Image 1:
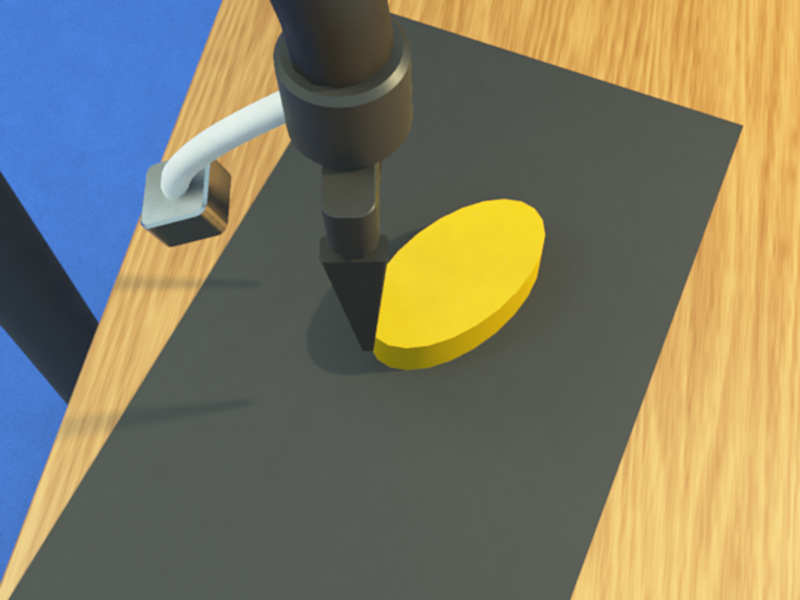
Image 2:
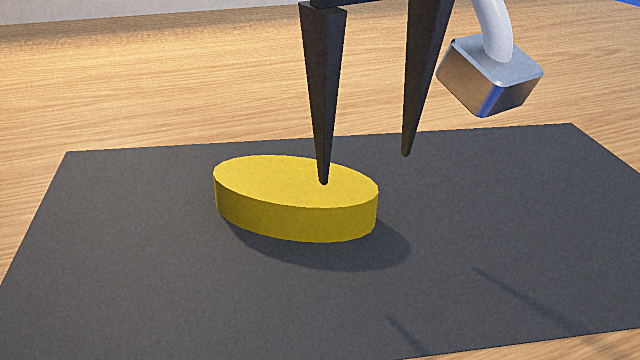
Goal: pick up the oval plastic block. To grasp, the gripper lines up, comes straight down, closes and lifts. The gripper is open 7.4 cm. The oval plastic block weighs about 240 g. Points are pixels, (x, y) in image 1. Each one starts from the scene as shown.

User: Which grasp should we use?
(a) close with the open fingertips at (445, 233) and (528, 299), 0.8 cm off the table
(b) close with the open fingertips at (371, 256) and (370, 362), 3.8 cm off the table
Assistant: (a)
